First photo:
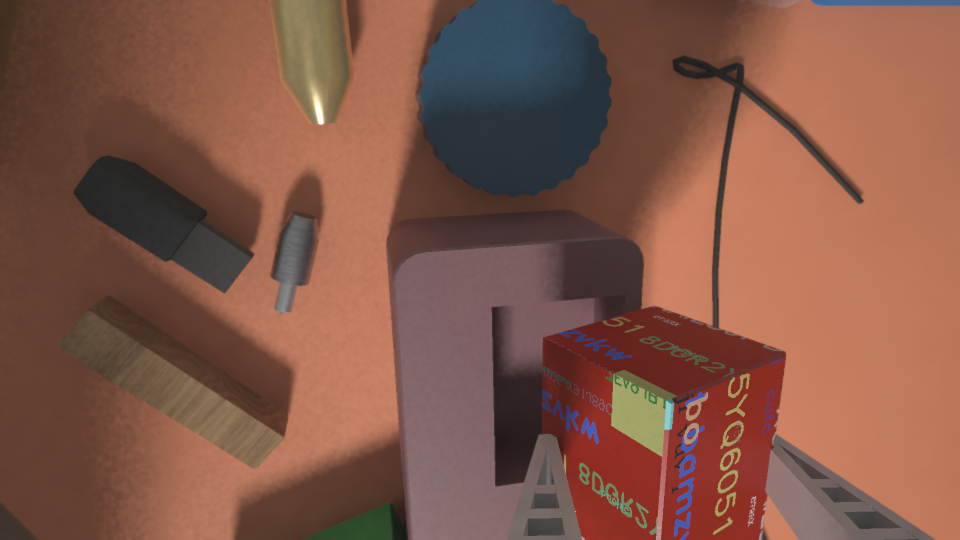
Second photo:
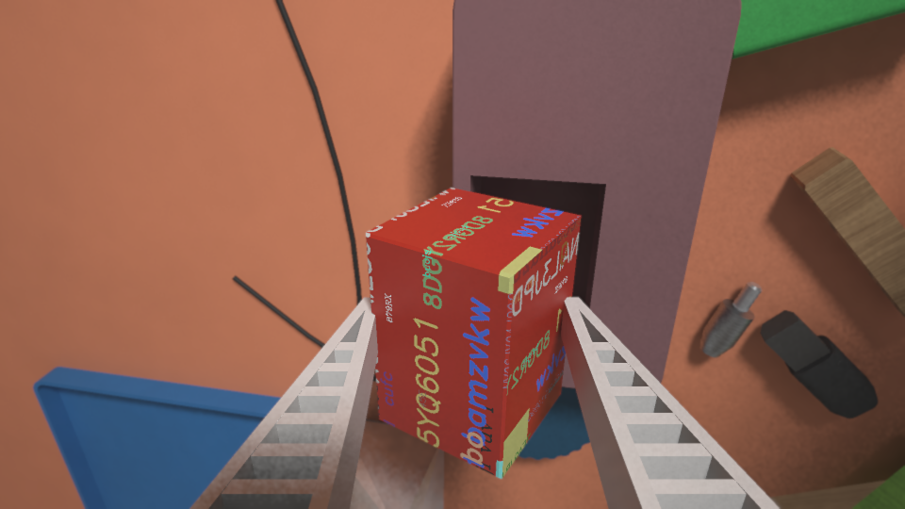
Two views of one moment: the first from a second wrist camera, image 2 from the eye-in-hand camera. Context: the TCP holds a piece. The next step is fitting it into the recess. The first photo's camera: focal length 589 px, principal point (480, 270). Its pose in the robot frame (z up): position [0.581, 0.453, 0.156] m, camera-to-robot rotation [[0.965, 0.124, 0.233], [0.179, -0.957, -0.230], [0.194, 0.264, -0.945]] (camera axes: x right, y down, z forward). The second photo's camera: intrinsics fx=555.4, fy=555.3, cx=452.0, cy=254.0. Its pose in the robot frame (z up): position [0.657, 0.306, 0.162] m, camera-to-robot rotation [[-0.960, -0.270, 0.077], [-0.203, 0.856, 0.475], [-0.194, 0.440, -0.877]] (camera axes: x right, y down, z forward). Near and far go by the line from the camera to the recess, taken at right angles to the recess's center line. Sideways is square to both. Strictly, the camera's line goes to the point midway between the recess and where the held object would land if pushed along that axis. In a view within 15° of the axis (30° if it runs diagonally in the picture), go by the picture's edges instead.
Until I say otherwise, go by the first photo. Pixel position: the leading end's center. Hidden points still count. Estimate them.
(596, 418)
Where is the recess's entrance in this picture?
(558, 393)
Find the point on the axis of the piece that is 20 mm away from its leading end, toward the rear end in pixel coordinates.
(656, 454)
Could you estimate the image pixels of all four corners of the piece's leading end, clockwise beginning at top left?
(543, 338), (651, 307), (639, 481), (541, 531)
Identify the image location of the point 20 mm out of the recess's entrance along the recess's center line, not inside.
(583, 429)
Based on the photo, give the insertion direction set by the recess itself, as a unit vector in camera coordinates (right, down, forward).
[-0.19, -0.26, 0.94]
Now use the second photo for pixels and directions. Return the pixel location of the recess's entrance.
(530, 266)
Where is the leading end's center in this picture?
(508, 291)
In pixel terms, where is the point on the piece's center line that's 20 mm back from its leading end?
(472, 324)
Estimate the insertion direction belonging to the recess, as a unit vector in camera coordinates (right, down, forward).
[0.19, -0.44, 0.88]
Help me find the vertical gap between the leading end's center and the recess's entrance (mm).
15.8
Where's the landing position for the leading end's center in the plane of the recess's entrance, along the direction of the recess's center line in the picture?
(513, 266)
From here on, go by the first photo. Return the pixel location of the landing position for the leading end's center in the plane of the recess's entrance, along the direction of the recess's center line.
(575, 390)
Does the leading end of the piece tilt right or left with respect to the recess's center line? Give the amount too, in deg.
17° left
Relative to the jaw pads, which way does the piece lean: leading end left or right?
left
